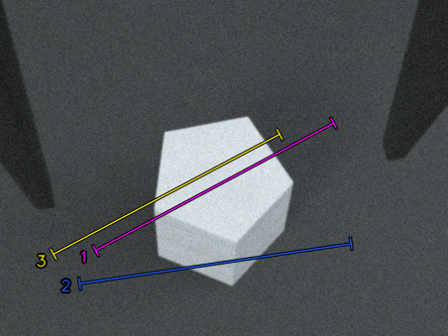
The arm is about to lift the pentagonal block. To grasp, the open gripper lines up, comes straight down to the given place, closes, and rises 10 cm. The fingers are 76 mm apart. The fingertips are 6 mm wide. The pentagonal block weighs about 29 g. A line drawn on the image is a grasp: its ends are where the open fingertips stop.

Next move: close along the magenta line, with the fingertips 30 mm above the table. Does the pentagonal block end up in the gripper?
Yes
